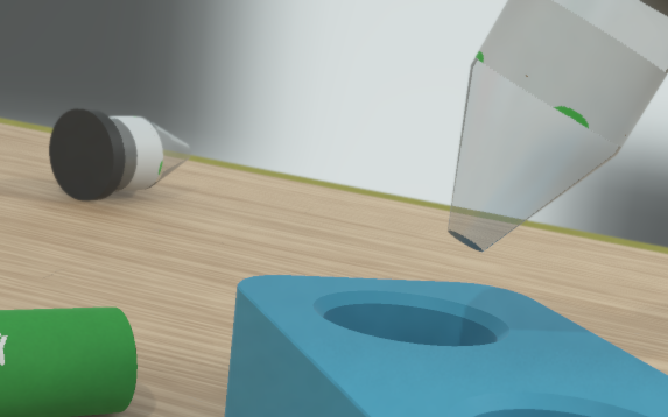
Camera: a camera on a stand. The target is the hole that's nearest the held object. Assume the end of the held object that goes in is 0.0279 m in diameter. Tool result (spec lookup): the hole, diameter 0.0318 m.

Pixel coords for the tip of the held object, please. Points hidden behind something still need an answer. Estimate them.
(465, 240)
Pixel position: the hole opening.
(412, 316)
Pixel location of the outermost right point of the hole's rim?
(498, 329)
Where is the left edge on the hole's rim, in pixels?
(325, 304)
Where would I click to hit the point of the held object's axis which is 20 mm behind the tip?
(527, 137)
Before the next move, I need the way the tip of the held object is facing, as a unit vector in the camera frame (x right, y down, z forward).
[-0.51, 0.83, 0.24]
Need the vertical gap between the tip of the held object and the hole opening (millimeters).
17.2 mm
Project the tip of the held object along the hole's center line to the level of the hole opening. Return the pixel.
(450, 338)
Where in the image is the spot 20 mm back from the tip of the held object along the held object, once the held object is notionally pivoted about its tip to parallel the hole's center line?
(483, 121)
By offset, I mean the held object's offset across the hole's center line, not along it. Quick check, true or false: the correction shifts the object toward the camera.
False
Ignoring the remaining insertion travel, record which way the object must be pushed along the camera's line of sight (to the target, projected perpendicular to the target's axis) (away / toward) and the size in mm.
Away, 11.5 mm
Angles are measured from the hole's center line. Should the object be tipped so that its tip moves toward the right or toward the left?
Its tip should move toward the right.
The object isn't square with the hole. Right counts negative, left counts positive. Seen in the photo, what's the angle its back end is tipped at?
-22°
